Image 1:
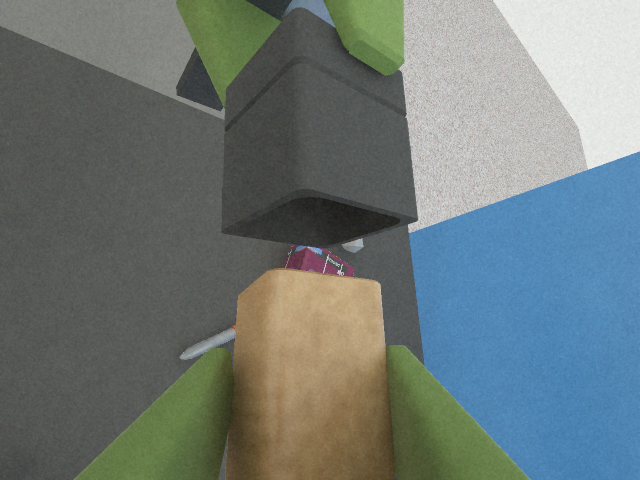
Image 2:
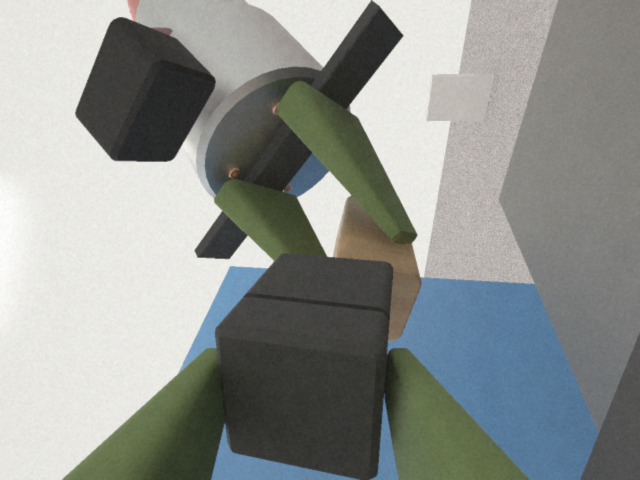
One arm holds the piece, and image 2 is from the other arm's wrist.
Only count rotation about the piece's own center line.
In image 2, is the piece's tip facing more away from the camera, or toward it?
Toward

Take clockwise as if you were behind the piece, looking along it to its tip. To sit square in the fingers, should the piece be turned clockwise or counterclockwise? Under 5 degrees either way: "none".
Counterclockwise

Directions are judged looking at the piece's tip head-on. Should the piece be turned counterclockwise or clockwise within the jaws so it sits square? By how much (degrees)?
26.7 degrees clockwise

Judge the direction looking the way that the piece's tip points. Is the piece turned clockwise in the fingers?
Yes
